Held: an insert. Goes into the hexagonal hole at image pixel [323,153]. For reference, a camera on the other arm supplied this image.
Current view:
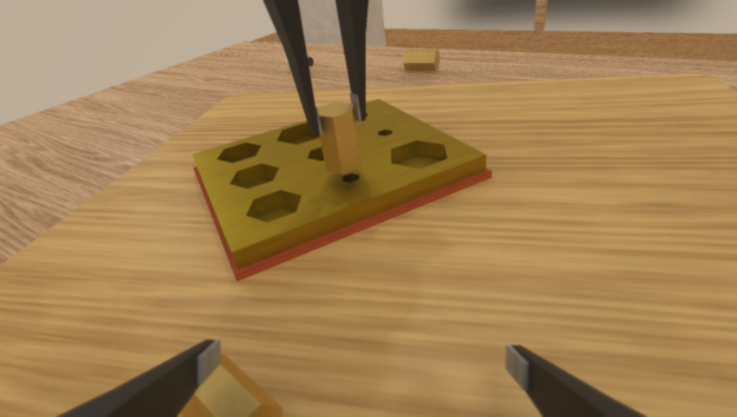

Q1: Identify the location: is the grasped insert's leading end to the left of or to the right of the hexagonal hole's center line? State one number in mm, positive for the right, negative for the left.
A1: 12.3
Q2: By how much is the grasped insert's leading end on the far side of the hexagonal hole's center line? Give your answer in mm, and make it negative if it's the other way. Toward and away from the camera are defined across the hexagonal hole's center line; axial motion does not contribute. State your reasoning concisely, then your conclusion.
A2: Tip at [344, 165], hexagonal hole at [323, 153]
Gap along the axis ≈ 6.7 mm
Pushed straight in, it lands at [345, 174]
Its miss has a component of 24.6 px nearer to the camera
Scale that way ≈ 0.66 px/mm
Offset = 24.6 / 0.66 = 37.3 mm
Final answer: -37.3
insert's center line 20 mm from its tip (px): [339, 136]
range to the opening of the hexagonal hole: 31.0 cm
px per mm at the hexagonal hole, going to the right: 1.4
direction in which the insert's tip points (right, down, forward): [0.12, 0.83, 0.55]
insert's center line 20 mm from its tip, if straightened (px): [339, 136]
